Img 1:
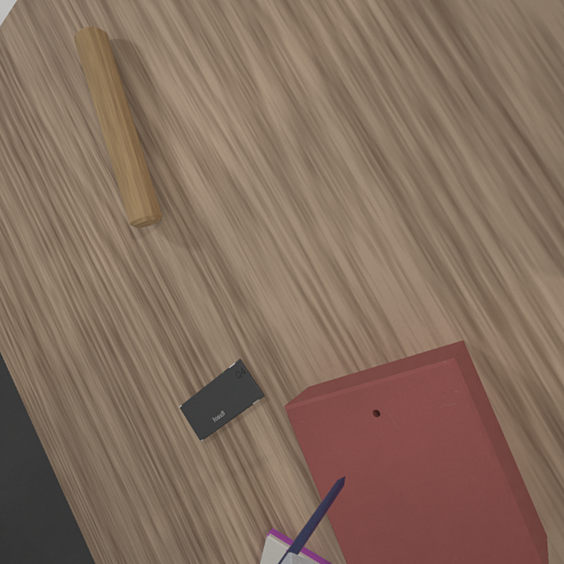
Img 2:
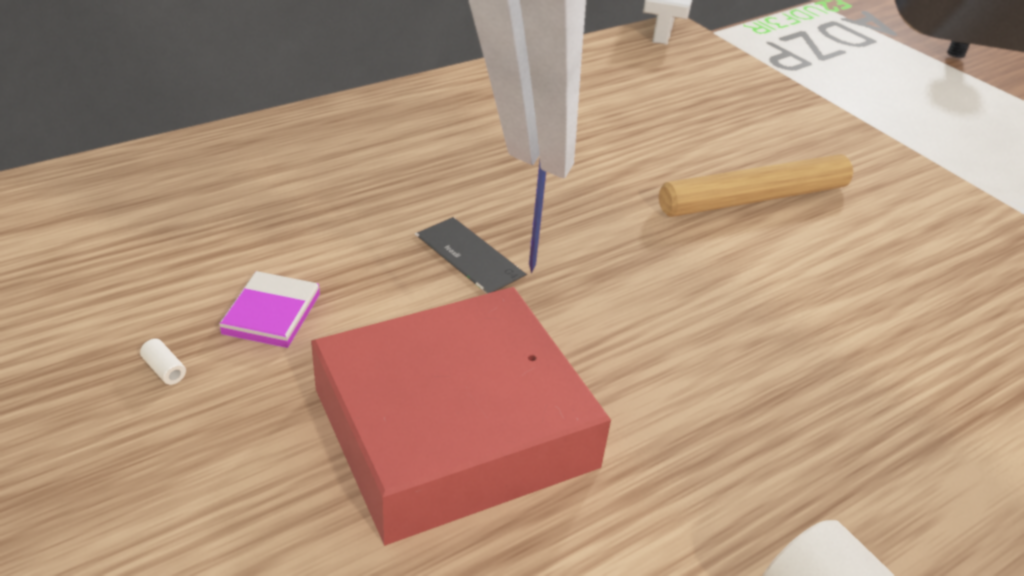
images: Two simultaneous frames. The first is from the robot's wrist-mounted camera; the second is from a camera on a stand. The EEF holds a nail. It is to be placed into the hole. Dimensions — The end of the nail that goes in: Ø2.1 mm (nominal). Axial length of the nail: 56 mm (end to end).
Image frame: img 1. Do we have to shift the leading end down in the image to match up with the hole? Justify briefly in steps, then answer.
Leading end at (344, 476), hole at (376, 413)
Gap along the axis ≈ 32.6 mm
Pushed straight in, it lands at (381, 424)
Its miss has a component of 9.2 px down in the image
Scale that way ≈ 3.08 px/mm
Offset = 9.2 / 3.08 = 3.0 mm
Final answer: No
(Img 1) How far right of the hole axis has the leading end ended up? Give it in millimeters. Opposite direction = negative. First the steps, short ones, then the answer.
Leading end at (344, 476), hole at (376, 413)
Gap along the axis ≈ 32.6 mm
Pushed straight in, it lands at (381, 424)
Its miss has a component of 5.3 px right
Scale that way ≈ 3.26 px/mm
Offset = 5.3 / 3.26 = 1.6 mm
Final answer: 1.6
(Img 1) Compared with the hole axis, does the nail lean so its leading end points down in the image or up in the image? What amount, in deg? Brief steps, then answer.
Leading end at (344, 476)
20 mm back along its center line: (311, 524)
If it were straight, that would be at (311, 524)
The difference has a component of 0.0 px down in the image
At about 4.4 px/mm, that's 0.0 / 4.4 = 0.0 mm
Its back end leans asin(0.0 / 20) = 0° that way
Final answer: 0°
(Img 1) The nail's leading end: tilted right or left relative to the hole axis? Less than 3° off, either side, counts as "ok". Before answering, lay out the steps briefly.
Leading end at (344, 476)
20 mm back along its center line: (311, 524)
If it were straight, that would be at (311, 524)
The difference has a component of 0.0 px left
At about 4.65 px/mm, that's 0.0 / 4.65 = 0.0 mm
Its back end leans asin(0.0 / 20) = 0° that way
Final answer: ok
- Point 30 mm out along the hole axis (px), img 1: (342, 459)
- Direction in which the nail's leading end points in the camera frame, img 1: [0.46, -0.13, 0.88]
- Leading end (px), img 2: (531, 273)
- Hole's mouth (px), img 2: (532, 357)
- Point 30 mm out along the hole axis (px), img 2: (541, 277)
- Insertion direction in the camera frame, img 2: [-0.06, 0.76, 0.64]
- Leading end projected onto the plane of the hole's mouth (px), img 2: (521, 361)
